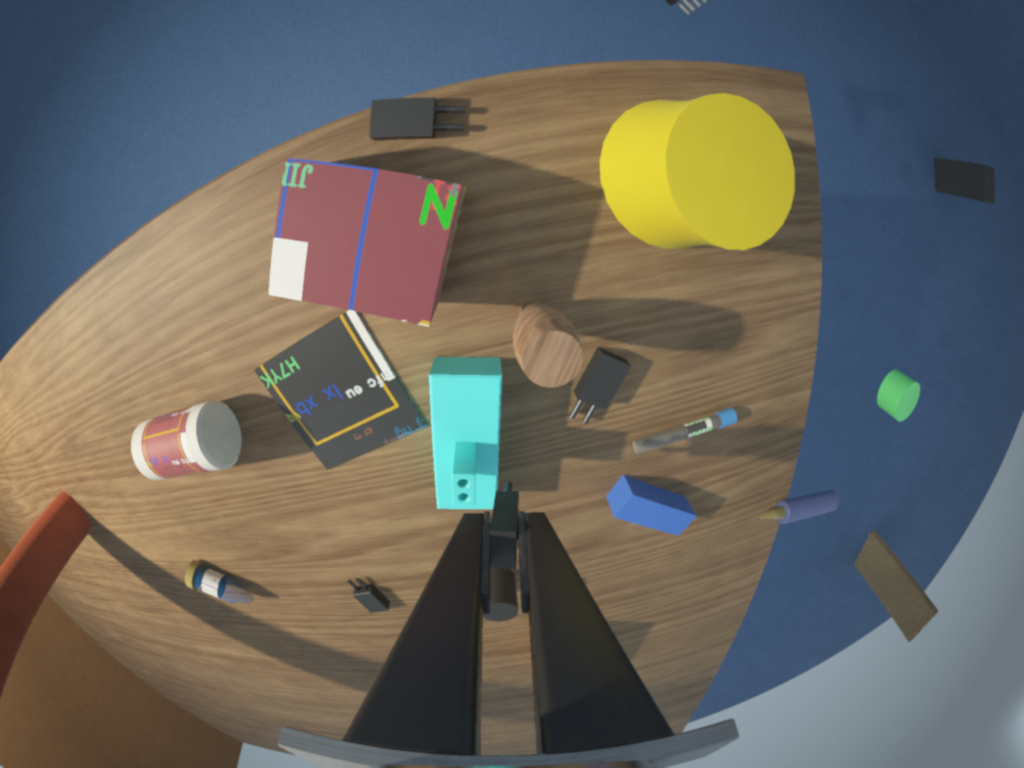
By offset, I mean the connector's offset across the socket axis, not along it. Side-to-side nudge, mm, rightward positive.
-19.1 mm
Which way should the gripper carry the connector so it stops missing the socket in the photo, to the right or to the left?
It should carry it to the left.
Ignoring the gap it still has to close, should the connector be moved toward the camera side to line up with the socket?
No
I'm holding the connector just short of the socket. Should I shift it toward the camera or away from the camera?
I should shift it away from the camera.
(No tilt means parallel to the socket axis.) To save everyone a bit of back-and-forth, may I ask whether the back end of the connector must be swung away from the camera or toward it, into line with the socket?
Away
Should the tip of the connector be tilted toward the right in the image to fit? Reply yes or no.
no
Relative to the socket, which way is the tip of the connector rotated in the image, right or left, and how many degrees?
Right, 7 degrees
